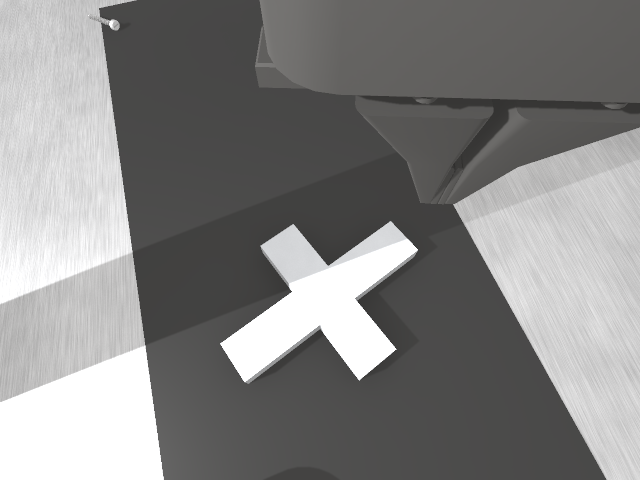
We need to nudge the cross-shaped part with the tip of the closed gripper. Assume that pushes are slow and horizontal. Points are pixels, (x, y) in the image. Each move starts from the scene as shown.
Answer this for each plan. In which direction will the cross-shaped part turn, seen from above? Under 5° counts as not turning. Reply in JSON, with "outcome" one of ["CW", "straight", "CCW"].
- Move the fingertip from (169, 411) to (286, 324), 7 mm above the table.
{"outcome": "straight"}
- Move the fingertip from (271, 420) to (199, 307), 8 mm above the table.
{"outcome": "CW"}
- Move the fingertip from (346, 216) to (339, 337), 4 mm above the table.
{"outcome": "CW"}
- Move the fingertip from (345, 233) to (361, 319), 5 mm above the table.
{"outcome": "CW"}
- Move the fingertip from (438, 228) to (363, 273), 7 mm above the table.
{"outcome": "straight"}
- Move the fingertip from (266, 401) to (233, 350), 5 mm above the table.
{"outcome": "CW"}
